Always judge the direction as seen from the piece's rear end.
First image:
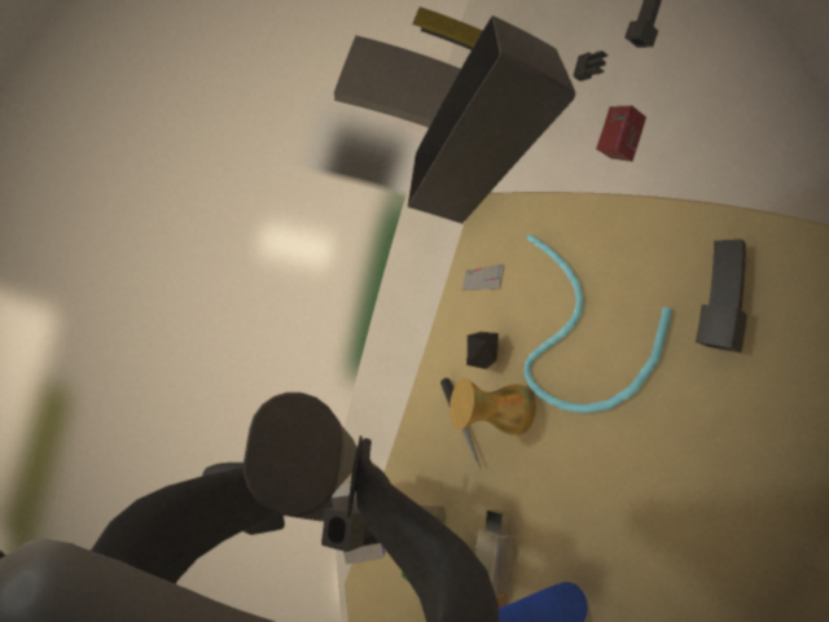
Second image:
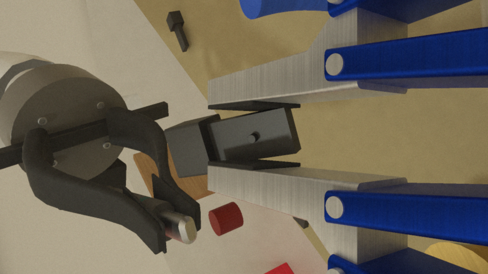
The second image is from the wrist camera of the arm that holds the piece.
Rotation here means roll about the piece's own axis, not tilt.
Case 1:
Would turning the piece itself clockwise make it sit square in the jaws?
yes
